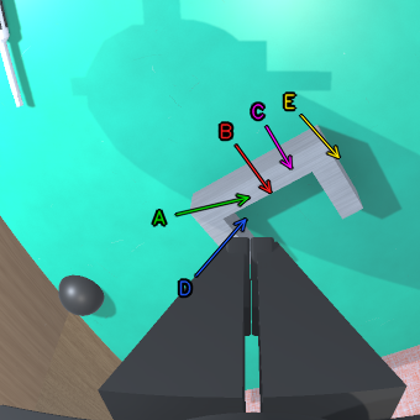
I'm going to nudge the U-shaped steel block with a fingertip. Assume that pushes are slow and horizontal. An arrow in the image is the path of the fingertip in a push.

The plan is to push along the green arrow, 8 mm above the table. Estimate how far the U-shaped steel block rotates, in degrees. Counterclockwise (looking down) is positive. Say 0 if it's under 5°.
0
